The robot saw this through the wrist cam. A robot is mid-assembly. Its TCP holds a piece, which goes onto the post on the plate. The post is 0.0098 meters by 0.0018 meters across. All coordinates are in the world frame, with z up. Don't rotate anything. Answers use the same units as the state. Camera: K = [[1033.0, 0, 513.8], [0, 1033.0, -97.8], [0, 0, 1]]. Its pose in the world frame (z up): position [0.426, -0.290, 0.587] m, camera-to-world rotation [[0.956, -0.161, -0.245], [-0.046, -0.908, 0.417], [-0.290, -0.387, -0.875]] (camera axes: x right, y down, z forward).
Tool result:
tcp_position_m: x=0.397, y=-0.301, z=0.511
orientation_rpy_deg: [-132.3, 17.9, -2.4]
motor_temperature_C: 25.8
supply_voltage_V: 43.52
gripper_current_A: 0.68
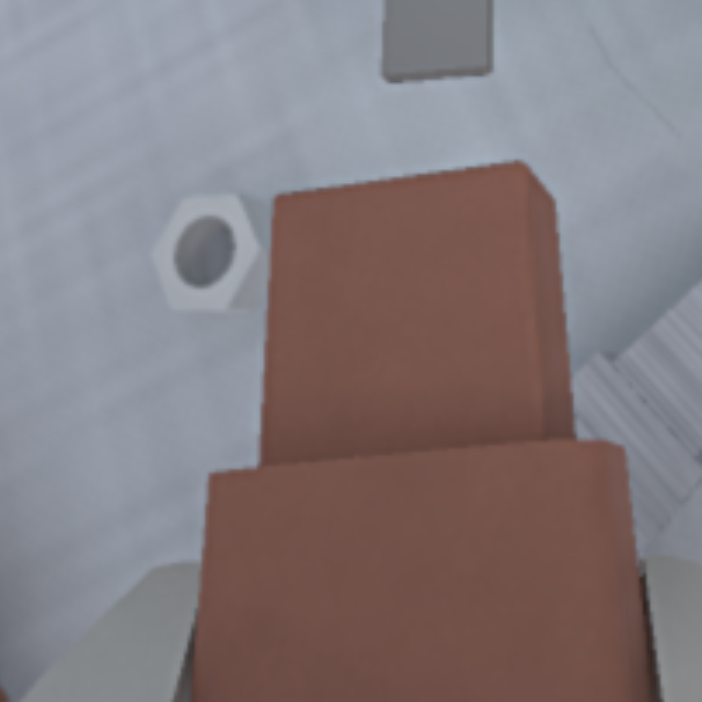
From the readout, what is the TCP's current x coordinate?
0.397 m
